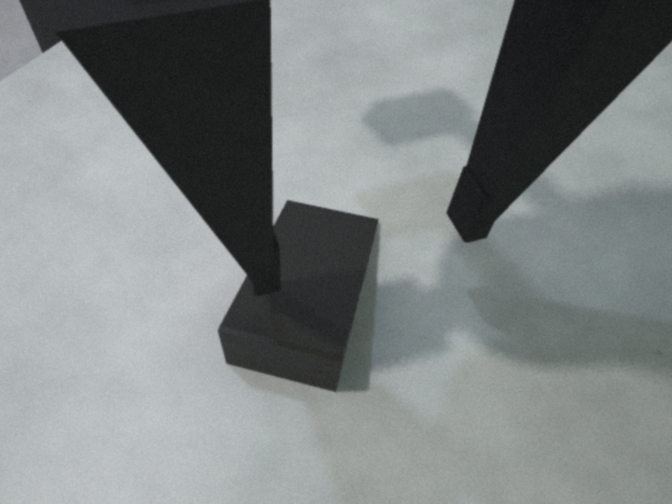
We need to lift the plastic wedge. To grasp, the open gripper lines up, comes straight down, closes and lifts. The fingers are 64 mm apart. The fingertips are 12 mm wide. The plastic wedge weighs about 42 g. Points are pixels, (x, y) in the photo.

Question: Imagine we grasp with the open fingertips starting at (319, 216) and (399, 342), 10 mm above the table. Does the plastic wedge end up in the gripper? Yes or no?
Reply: No
